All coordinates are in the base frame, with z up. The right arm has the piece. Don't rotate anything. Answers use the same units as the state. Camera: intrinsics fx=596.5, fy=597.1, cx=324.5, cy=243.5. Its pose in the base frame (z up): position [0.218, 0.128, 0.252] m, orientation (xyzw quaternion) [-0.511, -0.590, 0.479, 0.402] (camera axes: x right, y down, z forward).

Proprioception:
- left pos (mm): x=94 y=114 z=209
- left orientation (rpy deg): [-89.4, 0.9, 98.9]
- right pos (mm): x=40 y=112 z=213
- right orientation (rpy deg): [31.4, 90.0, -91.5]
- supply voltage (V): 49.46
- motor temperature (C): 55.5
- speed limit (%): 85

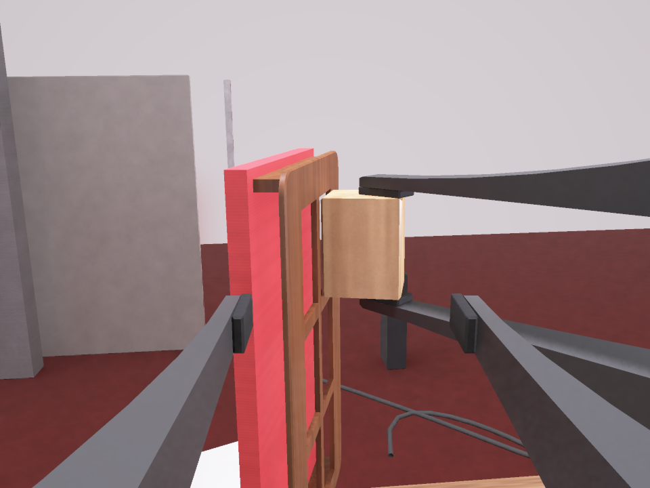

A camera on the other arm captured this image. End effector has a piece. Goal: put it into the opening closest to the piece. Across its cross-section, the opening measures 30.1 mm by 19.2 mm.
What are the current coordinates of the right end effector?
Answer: x=40 y=112 z=213
